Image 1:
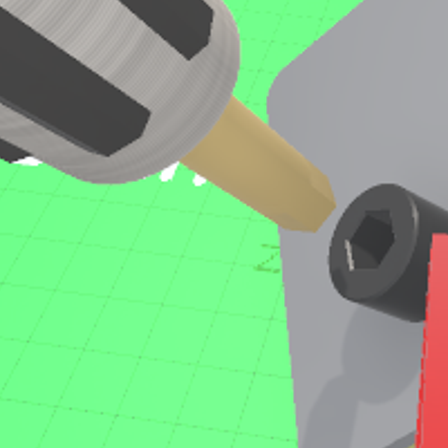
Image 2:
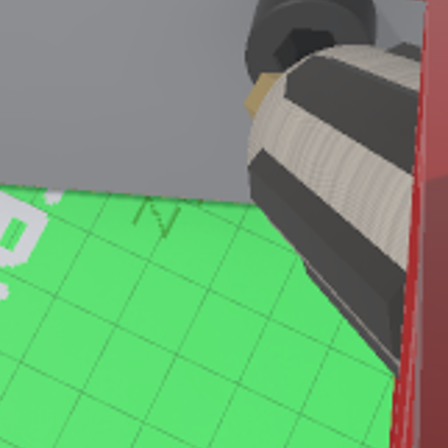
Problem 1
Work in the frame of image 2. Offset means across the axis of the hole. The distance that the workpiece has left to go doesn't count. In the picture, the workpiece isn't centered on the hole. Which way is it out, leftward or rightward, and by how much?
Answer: Leftward, 3.0 mm

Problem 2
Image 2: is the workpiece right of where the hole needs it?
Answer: no

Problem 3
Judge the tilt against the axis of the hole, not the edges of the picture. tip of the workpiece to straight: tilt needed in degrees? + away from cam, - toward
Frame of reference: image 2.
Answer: -23°

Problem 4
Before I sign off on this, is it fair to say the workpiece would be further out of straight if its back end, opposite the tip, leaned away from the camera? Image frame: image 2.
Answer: No

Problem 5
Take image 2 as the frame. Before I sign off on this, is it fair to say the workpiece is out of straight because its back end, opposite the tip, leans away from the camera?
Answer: No

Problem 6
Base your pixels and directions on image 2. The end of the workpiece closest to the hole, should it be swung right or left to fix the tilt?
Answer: It should be swung right.

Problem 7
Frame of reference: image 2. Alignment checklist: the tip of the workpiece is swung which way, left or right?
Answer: left

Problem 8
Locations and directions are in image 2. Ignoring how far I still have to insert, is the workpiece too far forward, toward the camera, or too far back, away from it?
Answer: It's too far back.

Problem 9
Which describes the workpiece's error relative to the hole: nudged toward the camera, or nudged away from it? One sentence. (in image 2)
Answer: It's nudged away from the camera.

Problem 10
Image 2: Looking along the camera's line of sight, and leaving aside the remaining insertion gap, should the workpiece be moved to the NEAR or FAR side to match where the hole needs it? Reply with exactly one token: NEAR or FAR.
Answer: NEAR
